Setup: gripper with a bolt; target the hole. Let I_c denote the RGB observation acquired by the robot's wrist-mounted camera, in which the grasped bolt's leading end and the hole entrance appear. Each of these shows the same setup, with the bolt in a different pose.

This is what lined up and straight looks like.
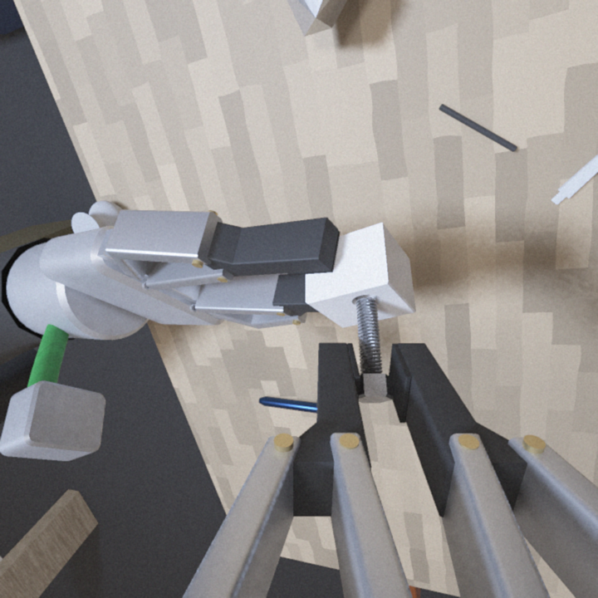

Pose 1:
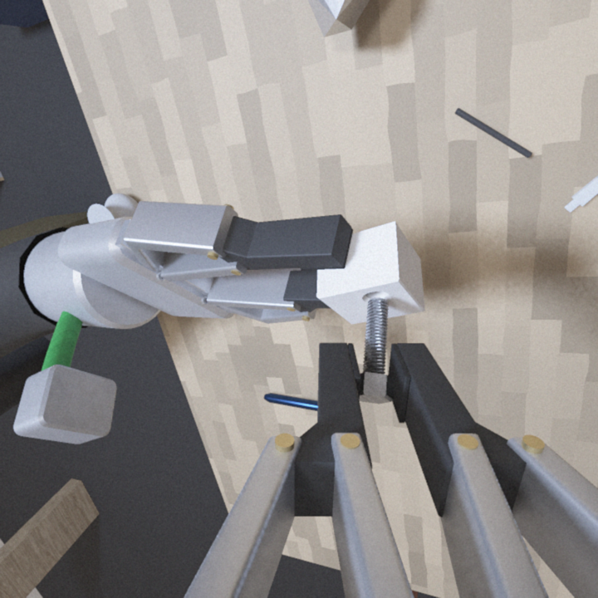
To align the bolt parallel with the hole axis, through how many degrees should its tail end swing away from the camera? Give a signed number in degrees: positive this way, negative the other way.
1.1
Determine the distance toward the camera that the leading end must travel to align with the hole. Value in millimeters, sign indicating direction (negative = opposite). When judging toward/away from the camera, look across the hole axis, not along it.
-2.0
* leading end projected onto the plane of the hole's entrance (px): (378, 295)
